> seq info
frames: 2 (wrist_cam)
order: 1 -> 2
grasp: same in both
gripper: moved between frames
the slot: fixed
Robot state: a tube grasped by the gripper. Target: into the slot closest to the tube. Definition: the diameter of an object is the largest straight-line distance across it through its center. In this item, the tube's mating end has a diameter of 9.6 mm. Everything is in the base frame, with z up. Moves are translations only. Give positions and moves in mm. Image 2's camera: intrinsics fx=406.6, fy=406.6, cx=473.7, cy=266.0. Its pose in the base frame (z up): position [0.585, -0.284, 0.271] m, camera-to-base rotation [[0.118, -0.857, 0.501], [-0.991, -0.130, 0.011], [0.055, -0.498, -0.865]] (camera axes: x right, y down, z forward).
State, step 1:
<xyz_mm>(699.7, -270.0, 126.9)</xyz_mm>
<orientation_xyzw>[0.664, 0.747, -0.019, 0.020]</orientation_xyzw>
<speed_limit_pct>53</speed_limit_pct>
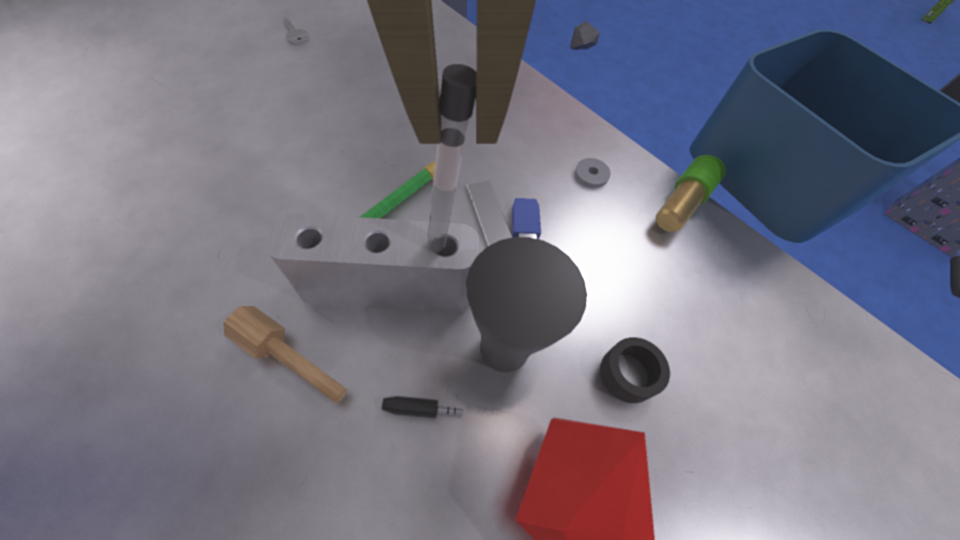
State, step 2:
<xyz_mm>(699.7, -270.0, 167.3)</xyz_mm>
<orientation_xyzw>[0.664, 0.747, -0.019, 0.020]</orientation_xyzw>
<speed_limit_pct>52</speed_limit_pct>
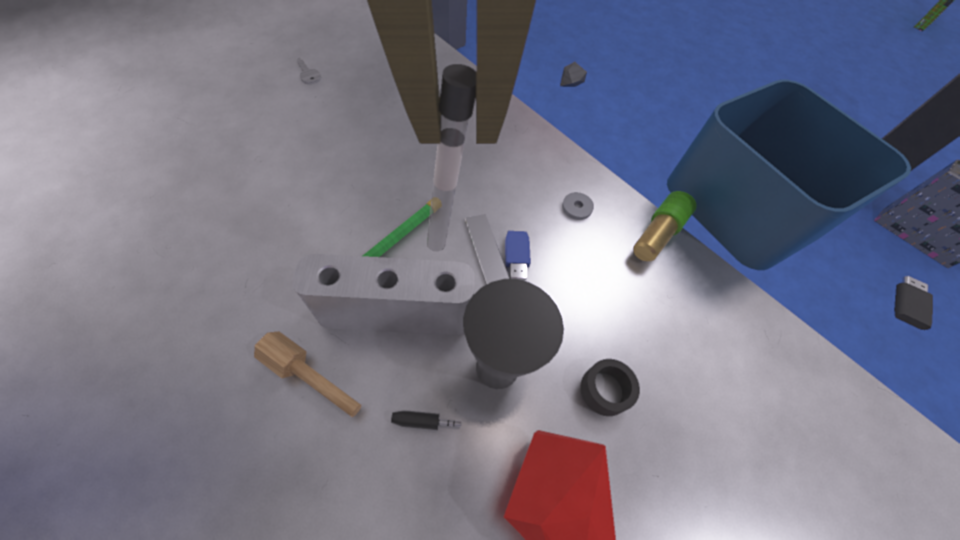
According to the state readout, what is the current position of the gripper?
(699.7, -270.0, 167.3)
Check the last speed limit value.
52%
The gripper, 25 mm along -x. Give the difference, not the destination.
(-25.0, 0.0, 0.0)
